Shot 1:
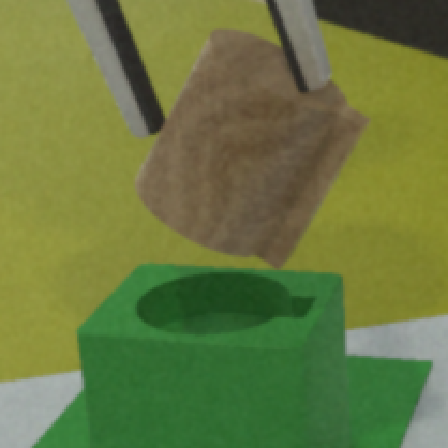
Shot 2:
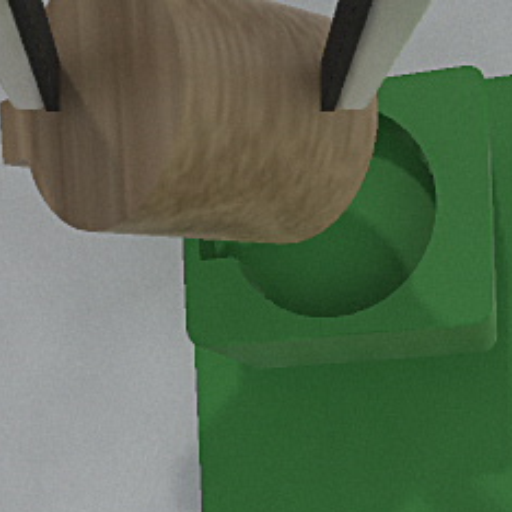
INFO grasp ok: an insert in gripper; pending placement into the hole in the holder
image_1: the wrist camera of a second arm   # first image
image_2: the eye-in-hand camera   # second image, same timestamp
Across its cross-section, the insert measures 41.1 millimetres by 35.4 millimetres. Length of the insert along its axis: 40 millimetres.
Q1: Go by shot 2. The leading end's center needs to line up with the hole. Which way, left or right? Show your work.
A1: Leading end at (289, 131), hole at (328, 211)
Gap along the axis ≈ 26.7 mm
Pushed straight in, it lands at (318, 173)
Its miss has a component of 10.8 px left
Scale that way ≈ 5.37 px/mm
Offset = 10.8 / 5.37 = 2.0 mm
So: Right

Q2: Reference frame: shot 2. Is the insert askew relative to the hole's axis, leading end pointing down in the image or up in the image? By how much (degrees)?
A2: 5 degrees up

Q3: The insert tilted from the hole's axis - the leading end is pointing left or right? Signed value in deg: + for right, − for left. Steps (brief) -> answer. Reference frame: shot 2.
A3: Leading end at (289, 131)
30 mm back along its center line: (149, 108)
If it were straight, that would be at (246, 66)
The difference has a component of 105.4 px left
At about 6.9 px/mm, that's 105.4 / 6.9 = 15.3 mm
Its top leans asin(15.3 / 30) = 31° that way, so its leading end points right
So: +31

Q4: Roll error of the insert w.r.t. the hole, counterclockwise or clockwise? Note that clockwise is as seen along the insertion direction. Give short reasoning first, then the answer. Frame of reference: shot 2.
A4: Across its leading end, its midline runs from (284, 17) to (294, 241)
Matched to the hole, that would run from (281, 19) to (297, 241)
So it's rolled about 2° clockwise
So: Clockwise

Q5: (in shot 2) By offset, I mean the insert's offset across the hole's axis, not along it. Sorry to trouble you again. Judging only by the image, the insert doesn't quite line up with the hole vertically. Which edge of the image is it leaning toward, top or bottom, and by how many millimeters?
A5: Top, 7.1 mm

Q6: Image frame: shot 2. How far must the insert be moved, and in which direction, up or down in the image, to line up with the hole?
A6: 7.1 mm down

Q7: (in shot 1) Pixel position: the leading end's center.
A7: (202, 211)

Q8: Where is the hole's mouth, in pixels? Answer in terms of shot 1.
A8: (213, 301)

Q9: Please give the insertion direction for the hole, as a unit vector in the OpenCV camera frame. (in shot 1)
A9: [0.07, 0.93, 0.35]

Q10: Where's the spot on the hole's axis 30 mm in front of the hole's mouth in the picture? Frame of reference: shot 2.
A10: (297, 169)

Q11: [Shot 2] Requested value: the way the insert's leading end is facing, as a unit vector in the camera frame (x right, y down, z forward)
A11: [0.73, -0.13, 0.67]

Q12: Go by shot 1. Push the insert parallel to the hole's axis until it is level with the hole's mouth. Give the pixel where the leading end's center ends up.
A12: (210, 313)

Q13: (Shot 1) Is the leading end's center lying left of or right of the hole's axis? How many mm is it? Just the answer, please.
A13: 0.9 mm left

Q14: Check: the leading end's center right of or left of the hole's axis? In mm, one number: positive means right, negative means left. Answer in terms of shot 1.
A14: -0.9
